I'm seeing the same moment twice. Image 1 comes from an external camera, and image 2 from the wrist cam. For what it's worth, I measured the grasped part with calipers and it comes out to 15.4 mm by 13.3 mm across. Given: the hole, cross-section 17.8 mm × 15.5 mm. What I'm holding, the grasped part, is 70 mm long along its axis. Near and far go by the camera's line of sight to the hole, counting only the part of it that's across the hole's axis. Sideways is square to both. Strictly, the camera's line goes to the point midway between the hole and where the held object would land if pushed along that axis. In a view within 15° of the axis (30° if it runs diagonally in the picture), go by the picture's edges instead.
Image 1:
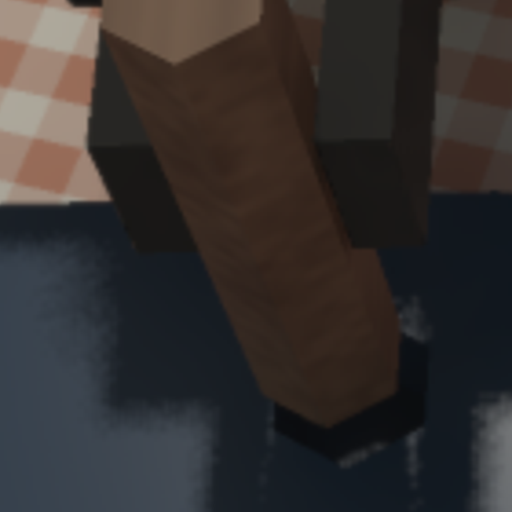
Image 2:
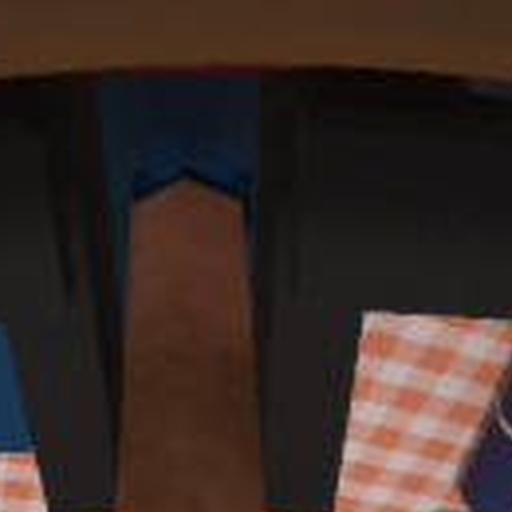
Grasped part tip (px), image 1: (332, 358)
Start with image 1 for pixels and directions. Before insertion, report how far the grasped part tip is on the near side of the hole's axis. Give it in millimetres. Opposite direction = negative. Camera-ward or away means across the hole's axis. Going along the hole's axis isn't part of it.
0
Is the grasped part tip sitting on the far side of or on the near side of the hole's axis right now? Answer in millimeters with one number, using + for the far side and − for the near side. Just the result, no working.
0
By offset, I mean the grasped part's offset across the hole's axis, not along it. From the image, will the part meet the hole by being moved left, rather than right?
No
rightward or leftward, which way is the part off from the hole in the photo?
leftward
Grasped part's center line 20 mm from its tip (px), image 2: (188, 326)
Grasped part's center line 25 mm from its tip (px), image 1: (285, 241)
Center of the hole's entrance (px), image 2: (192, 200)
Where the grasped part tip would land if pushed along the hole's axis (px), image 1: (344, 387)
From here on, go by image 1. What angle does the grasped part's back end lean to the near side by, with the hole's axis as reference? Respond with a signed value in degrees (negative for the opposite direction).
0
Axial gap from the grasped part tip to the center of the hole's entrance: 7 mm
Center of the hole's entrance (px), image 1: (351, 387)
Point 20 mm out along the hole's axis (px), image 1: (315, 298)
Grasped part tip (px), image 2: (187, 228)
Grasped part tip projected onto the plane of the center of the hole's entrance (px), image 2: (187, 200)
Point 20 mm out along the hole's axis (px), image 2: (194, 290)
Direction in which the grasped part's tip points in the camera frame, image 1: [0.05, 0.49, 0.87]
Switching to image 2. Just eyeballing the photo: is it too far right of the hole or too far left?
It's too far left.
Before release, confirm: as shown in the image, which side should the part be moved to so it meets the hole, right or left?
Right
